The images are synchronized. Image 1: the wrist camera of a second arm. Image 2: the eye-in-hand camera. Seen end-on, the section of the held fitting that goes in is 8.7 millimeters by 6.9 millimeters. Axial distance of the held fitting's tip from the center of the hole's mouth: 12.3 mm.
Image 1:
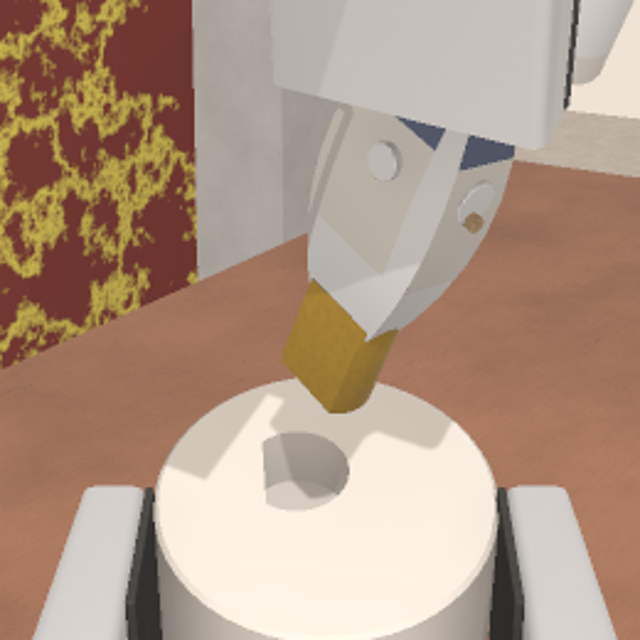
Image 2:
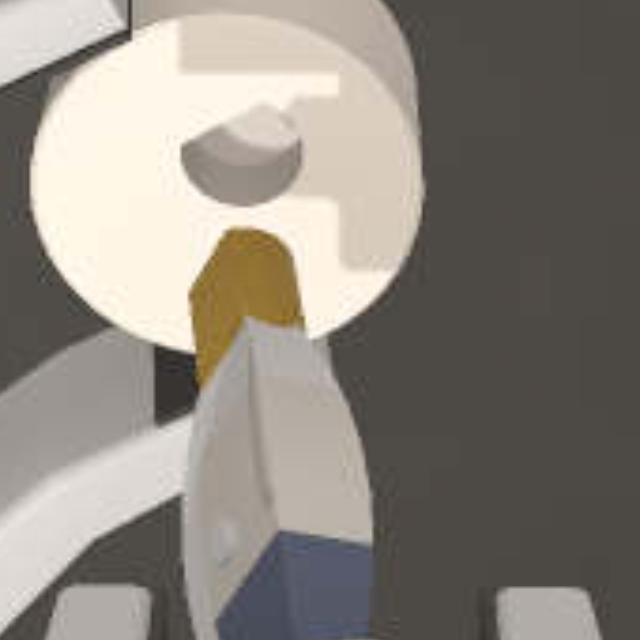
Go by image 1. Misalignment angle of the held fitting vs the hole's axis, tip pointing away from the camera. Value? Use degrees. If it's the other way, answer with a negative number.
-1
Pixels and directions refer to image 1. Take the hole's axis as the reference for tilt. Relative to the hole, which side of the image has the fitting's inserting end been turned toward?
Left
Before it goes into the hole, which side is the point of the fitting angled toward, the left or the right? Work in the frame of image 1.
It's angled toward the left.
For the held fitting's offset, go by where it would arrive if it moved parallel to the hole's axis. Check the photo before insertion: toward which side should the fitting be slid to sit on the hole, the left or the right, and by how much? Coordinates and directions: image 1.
The left, 2.5 mm
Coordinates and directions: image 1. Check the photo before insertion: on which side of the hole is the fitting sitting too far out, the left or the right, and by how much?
The right, 2.5 mm
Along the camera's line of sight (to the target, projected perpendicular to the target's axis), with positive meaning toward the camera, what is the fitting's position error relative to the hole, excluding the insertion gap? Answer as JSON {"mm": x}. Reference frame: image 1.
{"mm": 1.1}
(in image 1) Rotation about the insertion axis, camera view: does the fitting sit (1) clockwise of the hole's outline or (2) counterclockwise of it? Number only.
2
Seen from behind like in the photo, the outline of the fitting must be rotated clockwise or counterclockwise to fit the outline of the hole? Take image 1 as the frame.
clockwise
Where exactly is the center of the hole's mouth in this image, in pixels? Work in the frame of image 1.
(296, 470)
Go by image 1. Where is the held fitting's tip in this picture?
(324, 379)
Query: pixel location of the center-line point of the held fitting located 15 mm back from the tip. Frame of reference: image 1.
(377, 249)
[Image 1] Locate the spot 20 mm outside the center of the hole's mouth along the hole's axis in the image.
(296, 304)
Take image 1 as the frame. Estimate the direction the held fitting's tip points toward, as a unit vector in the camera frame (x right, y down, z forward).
[-0.31, 0.85, 0.43]
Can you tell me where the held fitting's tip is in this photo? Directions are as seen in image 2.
(236, 265)
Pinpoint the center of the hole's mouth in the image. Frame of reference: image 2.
(241, 153)
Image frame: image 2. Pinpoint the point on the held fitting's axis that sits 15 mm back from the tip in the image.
(259, 425)
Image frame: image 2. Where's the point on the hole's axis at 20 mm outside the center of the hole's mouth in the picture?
(230, 291)
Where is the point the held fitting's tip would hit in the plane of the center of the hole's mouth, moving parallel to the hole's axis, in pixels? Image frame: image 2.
(242, 182)
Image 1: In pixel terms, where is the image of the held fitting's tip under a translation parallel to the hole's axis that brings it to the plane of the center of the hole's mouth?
(323, 479)
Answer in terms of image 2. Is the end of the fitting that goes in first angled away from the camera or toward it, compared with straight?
toward
